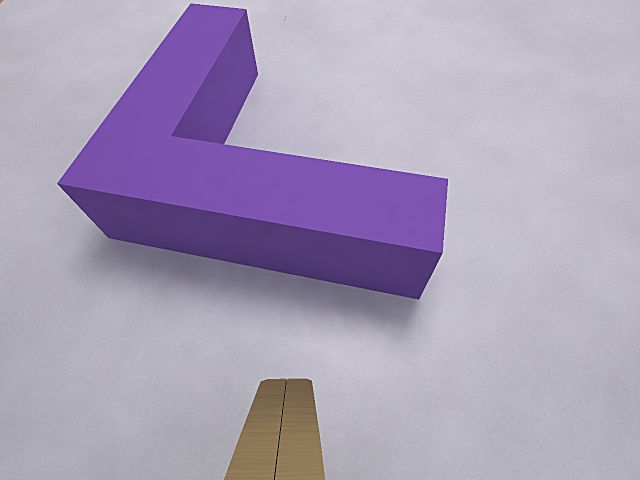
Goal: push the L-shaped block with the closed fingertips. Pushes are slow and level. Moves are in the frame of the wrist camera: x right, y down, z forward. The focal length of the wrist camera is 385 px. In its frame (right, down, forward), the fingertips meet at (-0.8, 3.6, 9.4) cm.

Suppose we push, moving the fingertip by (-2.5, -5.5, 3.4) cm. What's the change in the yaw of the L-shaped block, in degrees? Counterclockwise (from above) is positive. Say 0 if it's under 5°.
0

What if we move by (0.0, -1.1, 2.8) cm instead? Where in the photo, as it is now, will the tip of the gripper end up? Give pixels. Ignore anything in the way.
(295, 321)

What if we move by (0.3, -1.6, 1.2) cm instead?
(300, 313)

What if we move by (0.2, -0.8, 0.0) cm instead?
(297, 356)

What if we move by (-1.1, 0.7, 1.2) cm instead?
(252, 400)

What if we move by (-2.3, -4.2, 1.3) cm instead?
(209, 218)
